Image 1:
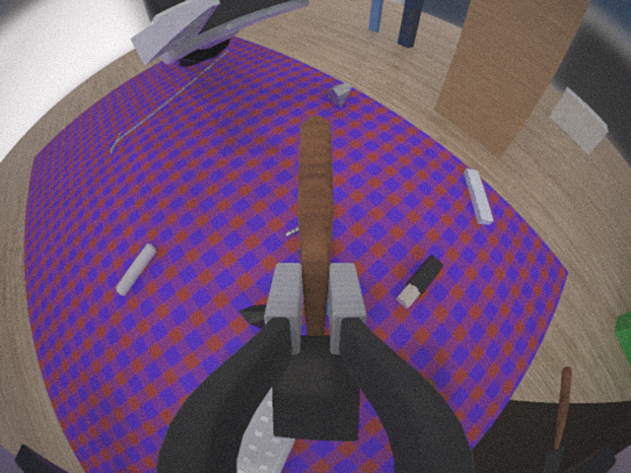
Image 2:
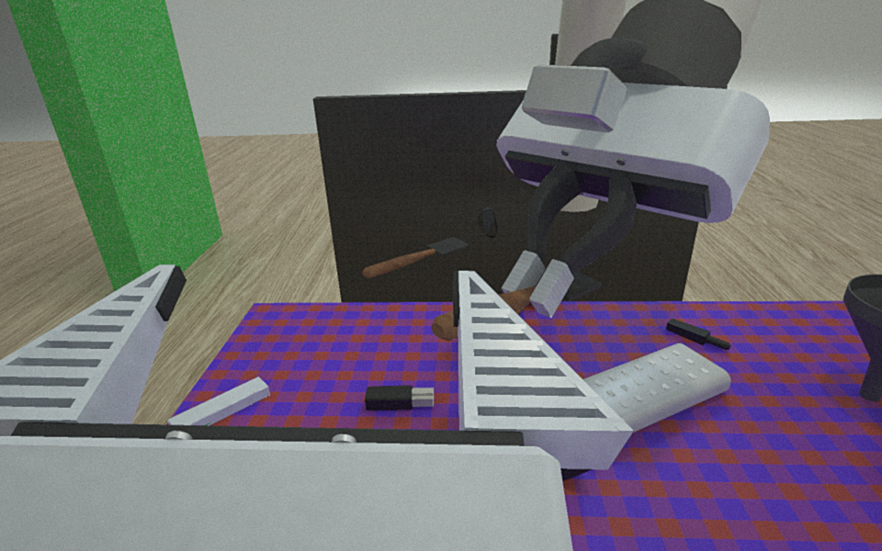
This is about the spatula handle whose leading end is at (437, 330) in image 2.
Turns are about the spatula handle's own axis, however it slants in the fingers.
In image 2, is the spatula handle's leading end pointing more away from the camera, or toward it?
toward
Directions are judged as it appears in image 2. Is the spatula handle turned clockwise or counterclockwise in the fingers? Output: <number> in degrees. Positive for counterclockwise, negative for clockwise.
-8
